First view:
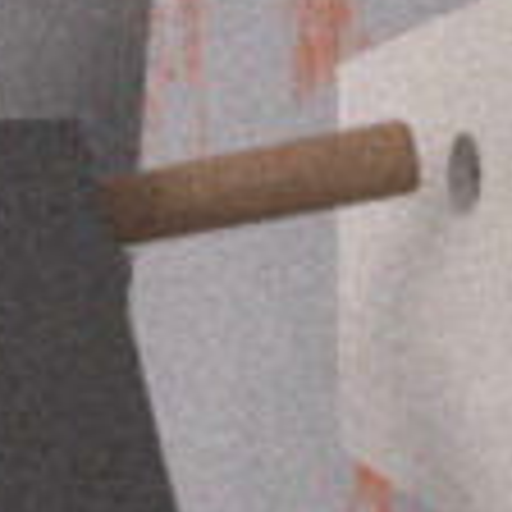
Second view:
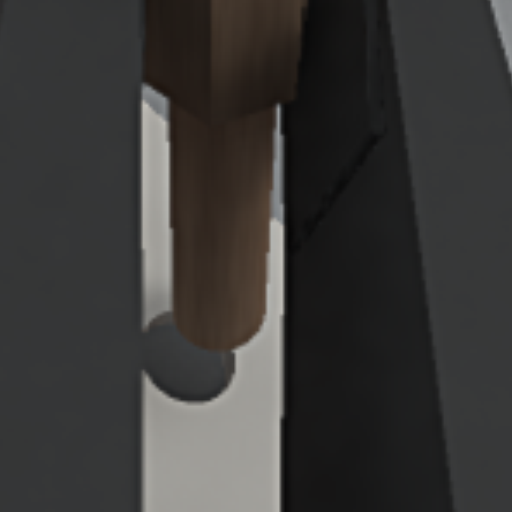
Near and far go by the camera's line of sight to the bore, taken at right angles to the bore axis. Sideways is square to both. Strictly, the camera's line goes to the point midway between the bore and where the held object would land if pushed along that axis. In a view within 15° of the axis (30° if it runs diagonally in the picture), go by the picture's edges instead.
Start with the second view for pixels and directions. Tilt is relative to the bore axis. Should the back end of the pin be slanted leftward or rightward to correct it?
It should be slanted rightward.
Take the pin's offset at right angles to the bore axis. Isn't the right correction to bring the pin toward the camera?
Yes
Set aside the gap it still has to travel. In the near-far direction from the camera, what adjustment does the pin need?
Move it nearer the camera.
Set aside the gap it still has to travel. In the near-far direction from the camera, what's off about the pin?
It's too far from the camera.
